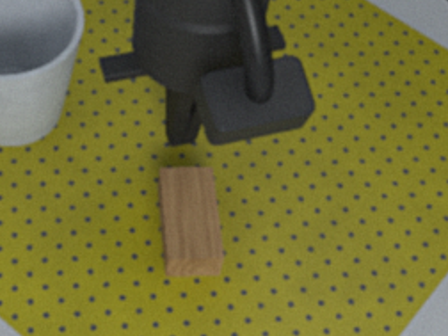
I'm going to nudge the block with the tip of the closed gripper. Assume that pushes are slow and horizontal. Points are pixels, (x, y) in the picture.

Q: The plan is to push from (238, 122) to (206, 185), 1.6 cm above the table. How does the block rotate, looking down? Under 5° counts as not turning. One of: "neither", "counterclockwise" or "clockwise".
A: neither
